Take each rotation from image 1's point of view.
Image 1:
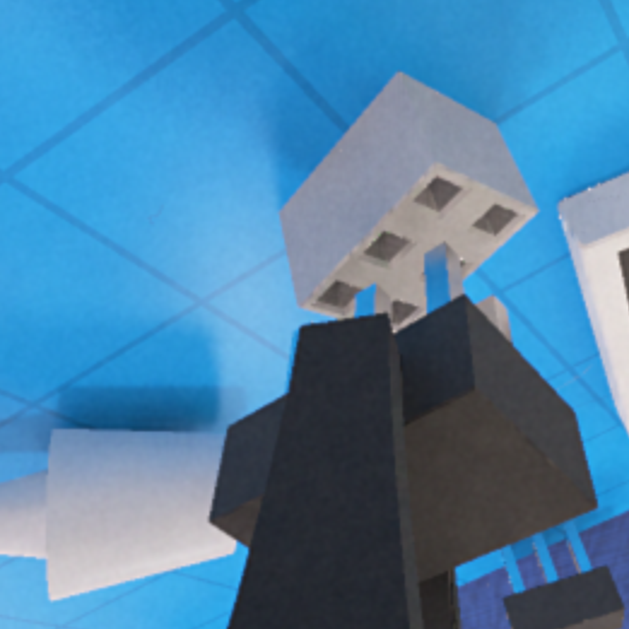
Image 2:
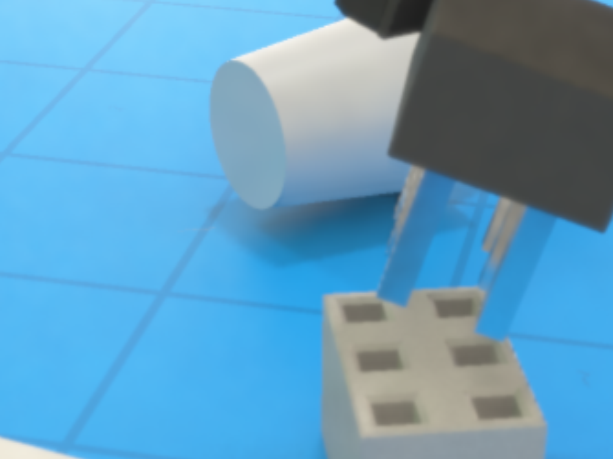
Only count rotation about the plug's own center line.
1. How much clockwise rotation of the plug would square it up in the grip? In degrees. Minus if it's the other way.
26

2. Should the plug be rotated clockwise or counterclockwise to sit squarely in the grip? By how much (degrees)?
Clockwise, 26 deg
